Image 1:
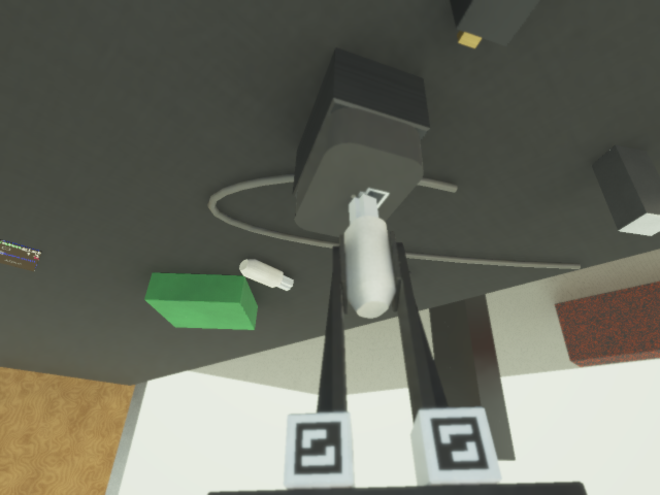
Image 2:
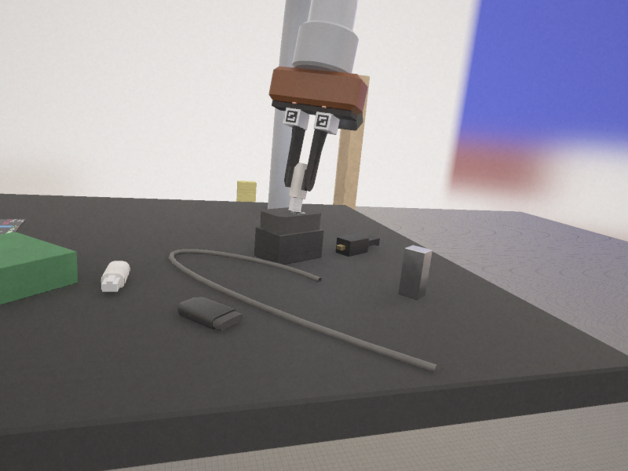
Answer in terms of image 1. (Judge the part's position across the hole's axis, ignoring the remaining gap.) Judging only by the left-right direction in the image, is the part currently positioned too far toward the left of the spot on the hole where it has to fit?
Yes
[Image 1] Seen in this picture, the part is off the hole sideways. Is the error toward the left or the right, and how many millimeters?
Toward the left, 4.1 mm
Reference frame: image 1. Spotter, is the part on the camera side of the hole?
No
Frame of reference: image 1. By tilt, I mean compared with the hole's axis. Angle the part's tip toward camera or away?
toward
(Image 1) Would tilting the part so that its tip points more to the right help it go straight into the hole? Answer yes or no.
yes
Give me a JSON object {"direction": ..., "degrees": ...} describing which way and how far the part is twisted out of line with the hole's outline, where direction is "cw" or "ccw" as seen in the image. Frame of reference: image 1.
{"direction": "cw", "degrees": 8}
